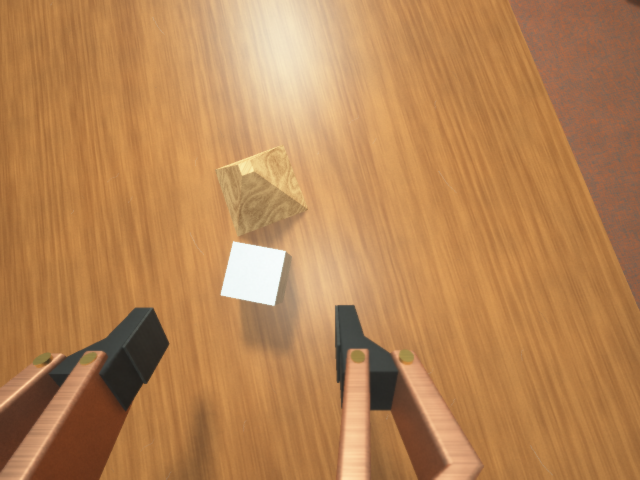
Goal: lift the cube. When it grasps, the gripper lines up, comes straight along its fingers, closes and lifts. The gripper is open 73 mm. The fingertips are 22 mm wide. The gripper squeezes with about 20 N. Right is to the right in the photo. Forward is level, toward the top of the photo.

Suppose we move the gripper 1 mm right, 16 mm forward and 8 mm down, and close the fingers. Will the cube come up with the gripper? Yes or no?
No
